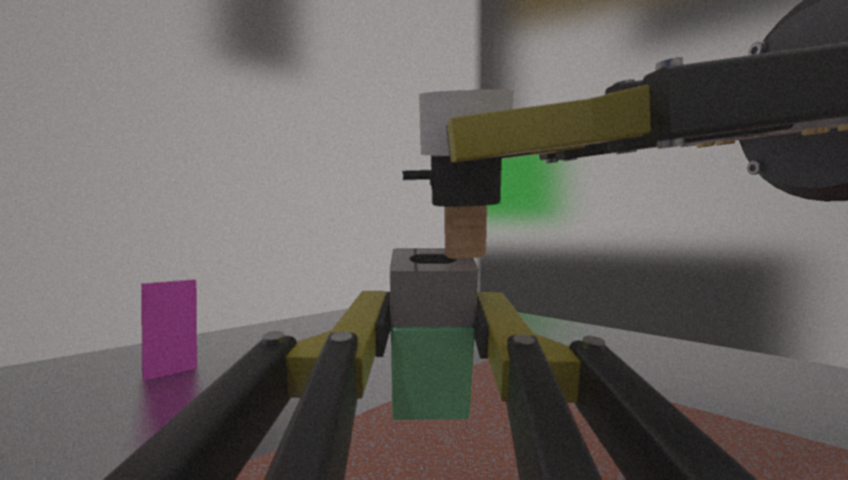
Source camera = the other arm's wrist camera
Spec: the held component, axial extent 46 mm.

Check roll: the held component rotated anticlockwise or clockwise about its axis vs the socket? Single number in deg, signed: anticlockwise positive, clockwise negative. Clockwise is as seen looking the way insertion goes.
2
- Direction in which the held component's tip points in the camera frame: [0.03, 0.96, 0.29]
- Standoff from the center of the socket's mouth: 0.6 mm
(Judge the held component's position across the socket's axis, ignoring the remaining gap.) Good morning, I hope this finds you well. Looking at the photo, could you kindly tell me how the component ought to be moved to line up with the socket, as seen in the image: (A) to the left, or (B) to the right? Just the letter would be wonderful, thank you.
A
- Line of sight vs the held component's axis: 71°
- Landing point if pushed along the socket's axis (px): (465, 256)
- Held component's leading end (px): (465, 254)
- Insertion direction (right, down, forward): [-0.01, 0.96, 0.30]
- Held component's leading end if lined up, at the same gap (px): (432, 256)
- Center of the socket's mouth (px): (432, 258)
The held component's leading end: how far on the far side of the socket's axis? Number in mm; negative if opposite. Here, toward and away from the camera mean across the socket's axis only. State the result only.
3.2
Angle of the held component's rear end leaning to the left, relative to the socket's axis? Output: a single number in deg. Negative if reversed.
2
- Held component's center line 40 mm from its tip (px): (466, 115)
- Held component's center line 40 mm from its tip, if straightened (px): (471, 115)
